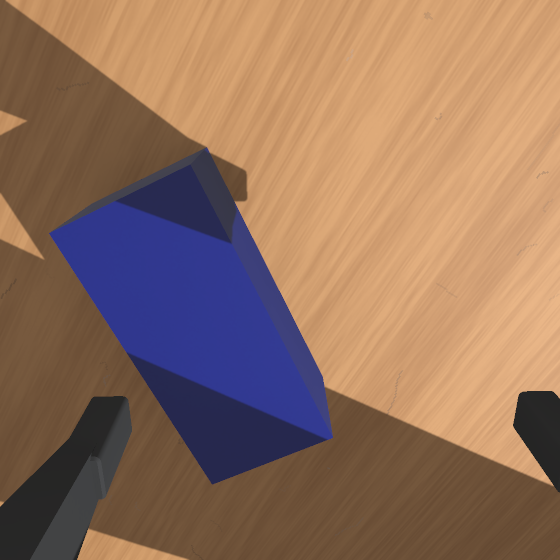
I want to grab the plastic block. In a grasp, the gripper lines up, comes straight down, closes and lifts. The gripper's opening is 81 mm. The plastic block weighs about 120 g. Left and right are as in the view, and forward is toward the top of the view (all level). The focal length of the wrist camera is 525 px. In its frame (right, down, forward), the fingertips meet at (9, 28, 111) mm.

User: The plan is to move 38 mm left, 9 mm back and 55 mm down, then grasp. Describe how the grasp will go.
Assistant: It's held firmly, and lifts cleanly.

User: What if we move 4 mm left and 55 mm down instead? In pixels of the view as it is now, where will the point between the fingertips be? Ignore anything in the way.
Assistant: (294, 306)

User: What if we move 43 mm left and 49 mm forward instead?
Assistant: (88, 180)

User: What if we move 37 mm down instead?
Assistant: (311, 332)

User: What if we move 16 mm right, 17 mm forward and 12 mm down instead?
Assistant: (392, 314)

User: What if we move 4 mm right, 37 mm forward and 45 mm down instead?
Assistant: (327, 195)

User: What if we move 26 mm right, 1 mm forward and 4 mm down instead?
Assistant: (438, 397)
